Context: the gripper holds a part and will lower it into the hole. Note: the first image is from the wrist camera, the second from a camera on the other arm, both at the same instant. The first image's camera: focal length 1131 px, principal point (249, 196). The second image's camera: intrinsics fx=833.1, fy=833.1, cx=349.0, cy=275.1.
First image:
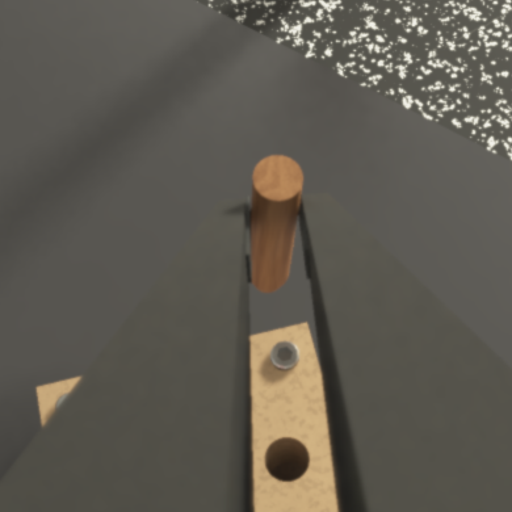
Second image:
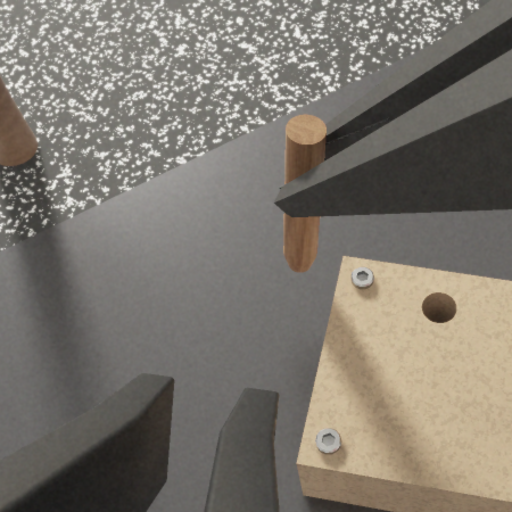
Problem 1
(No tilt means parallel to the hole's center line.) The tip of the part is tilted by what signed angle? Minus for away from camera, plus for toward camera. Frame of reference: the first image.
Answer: -4.1°

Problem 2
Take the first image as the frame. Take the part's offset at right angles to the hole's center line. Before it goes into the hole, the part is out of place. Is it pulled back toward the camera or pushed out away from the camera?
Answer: Pushed out

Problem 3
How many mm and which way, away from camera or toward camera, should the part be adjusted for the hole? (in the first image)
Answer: 32.8 mm toward the camera.

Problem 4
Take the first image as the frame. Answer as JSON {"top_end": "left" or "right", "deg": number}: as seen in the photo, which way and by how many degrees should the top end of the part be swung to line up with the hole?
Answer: {"top_end": "left", "deg": 4.0}

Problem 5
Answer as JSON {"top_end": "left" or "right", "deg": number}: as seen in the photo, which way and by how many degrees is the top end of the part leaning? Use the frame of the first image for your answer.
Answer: {"top_end": "right", "deg": 4.0}
